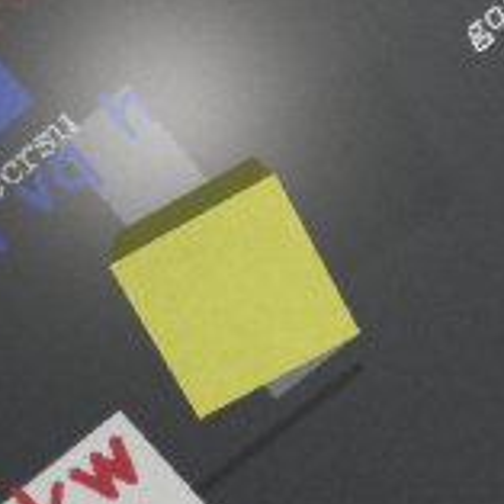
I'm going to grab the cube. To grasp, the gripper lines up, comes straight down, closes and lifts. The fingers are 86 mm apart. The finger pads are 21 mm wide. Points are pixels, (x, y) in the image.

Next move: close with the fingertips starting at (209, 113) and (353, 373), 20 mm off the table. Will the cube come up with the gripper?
Yes
